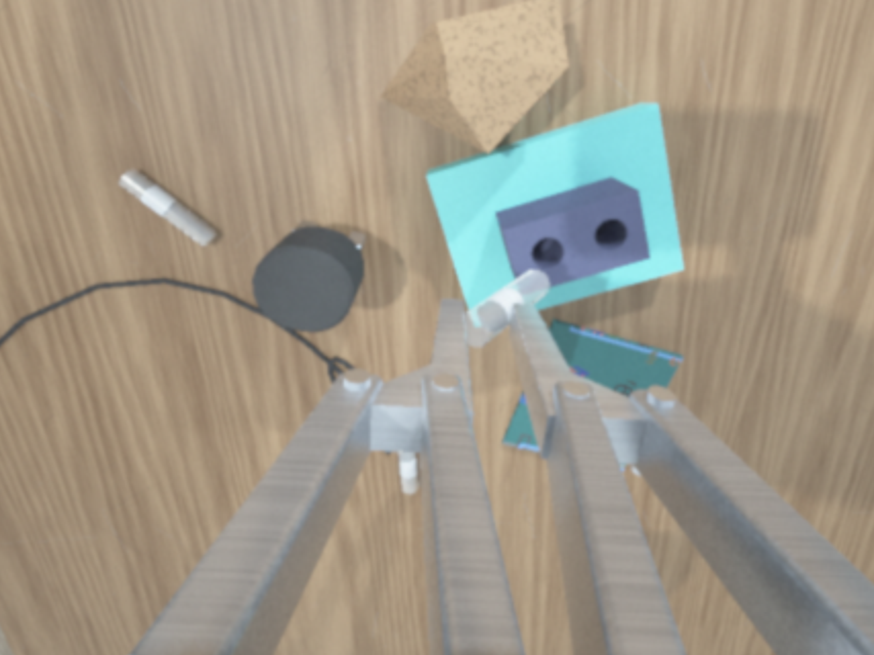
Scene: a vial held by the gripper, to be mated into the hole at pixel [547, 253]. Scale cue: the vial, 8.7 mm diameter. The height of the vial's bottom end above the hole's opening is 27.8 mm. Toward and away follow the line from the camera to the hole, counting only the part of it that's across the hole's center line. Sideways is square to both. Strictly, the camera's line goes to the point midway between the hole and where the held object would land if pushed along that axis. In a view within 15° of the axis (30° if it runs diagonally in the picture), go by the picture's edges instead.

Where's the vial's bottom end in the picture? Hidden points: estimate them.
[537, 282]
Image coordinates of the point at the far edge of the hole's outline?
[555, 266]
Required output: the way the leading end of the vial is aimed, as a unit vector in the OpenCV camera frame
[0.52, -0.26, 0.81]
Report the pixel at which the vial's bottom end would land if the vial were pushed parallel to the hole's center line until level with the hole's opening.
[523, 254]
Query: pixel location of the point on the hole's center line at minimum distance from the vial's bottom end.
[565, 281]
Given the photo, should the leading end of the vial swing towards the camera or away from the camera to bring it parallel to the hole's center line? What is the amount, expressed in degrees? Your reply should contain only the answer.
towards, 20 degrees
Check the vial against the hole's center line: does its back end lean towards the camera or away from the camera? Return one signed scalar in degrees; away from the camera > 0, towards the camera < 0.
-20
